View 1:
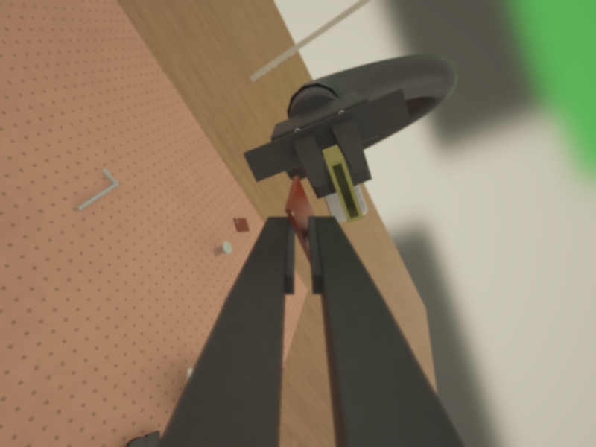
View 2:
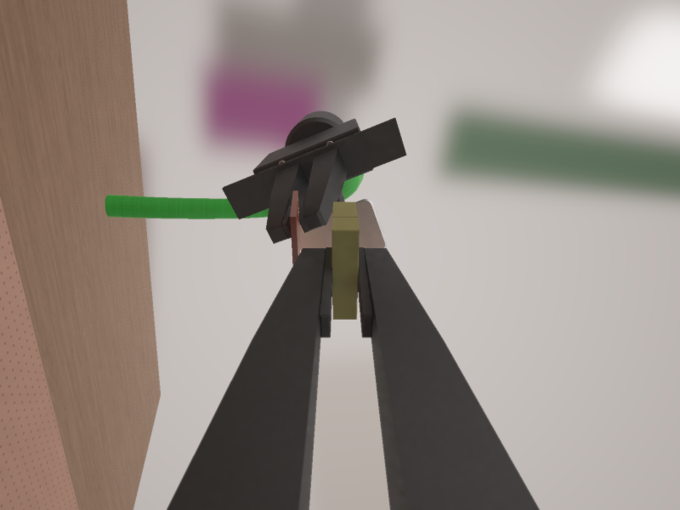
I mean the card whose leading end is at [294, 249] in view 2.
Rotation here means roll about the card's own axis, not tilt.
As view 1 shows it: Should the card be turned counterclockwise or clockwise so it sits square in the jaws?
Clockwise
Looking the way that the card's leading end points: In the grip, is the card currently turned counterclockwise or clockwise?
Counterclockwise
